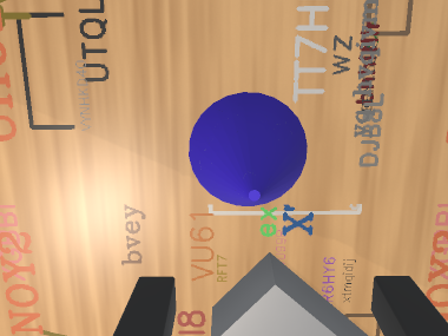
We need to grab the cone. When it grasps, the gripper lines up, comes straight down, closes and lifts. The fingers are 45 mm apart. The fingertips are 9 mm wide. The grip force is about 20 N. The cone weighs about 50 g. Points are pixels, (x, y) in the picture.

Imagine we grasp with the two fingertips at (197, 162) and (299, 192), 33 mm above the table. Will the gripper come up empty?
No
